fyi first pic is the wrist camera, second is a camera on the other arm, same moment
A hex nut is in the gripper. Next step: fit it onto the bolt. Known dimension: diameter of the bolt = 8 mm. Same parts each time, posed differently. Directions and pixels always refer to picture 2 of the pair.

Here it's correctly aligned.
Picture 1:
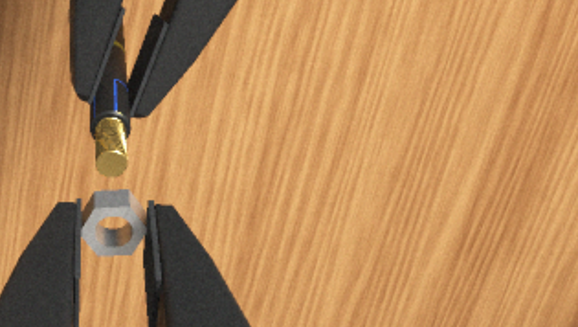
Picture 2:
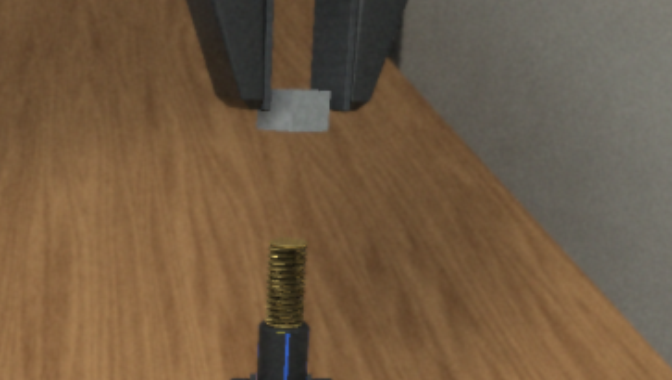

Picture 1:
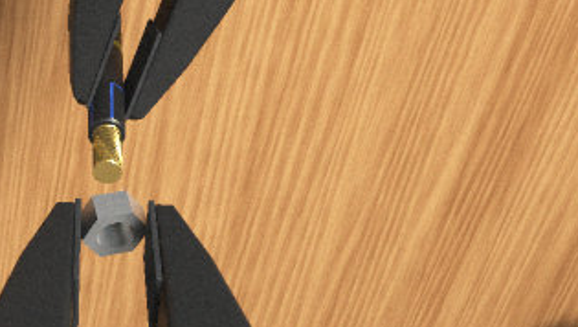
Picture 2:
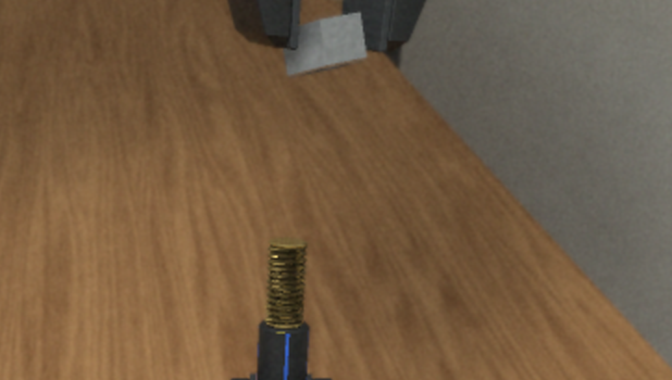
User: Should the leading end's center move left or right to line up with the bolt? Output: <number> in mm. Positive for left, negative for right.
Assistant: 5.4

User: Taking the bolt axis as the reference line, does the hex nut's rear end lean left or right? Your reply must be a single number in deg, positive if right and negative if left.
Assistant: -13

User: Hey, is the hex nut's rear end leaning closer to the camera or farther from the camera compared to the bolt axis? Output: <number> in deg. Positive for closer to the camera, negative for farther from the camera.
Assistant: -2
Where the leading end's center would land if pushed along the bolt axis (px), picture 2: (316, 254)
